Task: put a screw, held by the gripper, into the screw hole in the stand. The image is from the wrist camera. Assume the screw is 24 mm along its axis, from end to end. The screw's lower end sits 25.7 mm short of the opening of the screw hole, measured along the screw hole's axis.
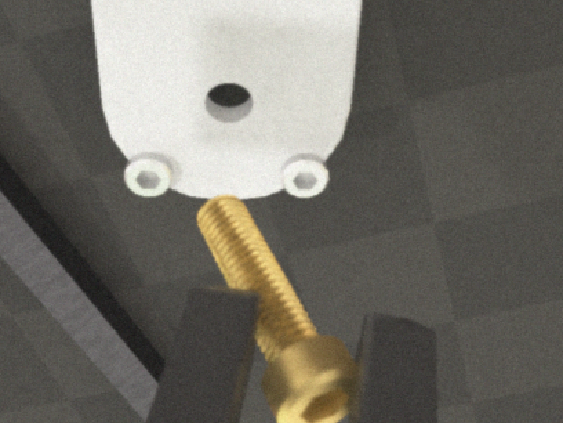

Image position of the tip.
(219, 211)
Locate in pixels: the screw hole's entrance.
(228, 103)
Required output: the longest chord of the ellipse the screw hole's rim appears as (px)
48
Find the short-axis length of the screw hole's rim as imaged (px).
40
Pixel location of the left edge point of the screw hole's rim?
(204, 102)
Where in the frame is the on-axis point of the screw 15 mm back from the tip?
(280, 325)
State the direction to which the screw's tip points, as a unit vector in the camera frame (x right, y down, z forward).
[-0.41, -0.57, 0.71]
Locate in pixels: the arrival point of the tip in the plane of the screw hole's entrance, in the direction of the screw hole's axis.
(224, 75)
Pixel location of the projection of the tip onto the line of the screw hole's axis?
(225, 242)
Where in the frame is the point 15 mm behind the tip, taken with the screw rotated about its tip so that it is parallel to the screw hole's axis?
(215, 329)
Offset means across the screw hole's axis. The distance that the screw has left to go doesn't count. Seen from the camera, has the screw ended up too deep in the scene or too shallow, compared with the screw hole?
Too shallow
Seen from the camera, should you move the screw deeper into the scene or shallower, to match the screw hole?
Deeper
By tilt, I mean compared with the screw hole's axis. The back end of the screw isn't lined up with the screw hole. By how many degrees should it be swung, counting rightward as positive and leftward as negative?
-22°
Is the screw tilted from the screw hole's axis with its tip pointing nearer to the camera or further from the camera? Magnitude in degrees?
3° nearer
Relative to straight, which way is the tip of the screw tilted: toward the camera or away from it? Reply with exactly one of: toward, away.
toward
